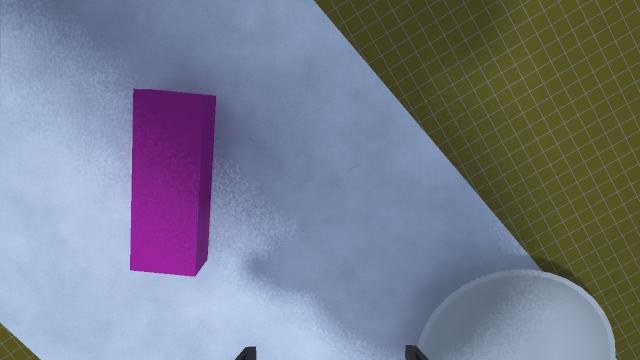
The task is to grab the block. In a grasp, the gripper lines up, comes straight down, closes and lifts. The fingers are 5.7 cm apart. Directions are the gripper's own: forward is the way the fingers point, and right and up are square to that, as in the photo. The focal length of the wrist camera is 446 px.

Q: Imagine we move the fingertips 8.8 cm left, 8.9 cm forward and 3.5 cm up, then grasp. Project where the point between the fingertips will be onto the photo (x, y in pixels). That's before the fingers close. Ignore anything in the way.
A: (172, 208)

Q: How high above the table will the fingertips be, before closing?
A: 1.8 cm

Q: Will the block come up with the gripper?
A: Yes

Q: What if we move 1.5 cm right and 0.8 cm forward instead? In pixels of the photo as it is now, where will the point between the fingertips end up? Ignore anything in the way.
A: (368, 339)

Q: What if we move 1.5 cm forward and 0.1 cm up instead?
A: (330, 327)

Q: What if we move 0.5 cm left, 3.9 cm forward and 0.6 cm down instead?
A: (318, 316)
